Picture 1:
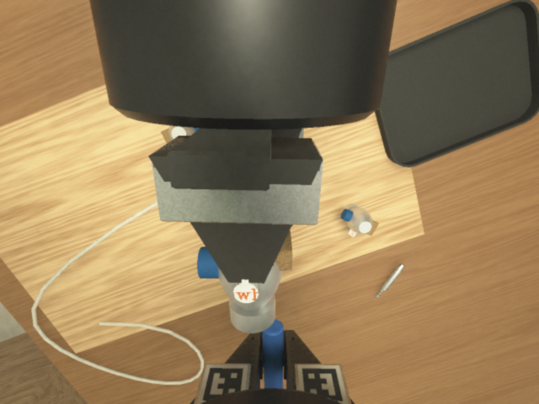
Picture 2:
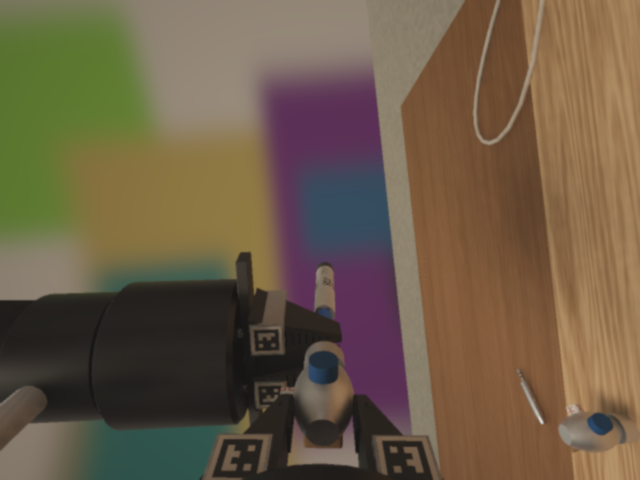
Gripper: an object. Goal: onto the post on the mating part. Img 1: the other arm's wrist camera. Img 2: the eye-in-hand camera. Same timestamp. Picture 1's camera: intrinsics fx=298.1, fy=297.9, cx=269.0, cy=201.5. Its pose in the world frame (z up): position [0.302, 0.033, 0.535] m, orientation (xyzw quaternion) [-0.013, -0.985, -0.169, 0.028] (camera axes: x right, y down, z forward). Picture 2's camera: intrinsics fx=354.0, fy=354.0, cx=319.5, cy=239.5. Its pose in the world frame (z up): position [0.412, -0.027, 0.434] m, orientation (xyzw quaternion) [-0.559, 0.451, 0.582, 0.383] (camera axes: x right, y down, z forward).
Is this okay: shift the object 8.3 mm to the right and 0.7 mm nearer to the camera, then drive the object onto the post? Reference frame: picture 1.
Yes. It's already straight, so go ahead.
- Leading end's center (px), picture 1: (253,315)
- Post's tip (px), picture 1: (272,325)
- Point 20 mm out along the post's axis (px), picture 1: (272,288)
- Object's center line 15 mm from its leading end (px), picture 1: (251,287)
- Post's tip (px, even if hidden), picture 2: (324,364)
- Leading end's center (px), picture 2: (324,357)
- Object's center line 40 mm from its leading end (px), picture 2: (322,422)
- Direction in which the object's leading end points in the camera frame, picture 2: [0.03, -0.30, 0.95]
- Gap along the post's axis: 5.6 mm
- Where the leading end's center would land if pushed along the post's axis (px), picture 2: (324,350)
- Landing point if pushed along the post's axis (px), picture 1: (253,325)
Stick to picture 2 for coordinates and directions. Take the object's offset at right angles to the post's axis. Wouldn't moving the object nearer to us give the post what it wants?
No
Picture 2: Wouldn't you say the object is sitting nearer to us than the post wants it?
Yes
